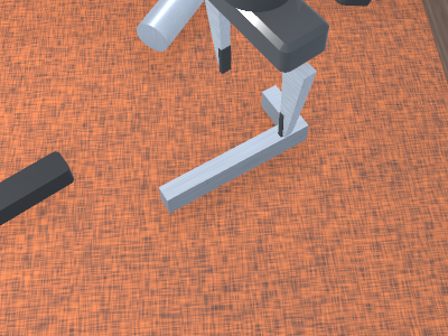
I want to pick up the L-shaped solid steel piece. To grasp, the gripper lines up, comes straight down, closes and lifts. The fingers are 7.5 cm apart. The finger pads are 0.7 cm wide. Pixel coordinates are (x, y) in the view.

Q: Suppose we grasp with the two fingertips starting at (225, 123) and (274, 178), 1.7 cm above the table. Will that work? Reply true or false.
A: true
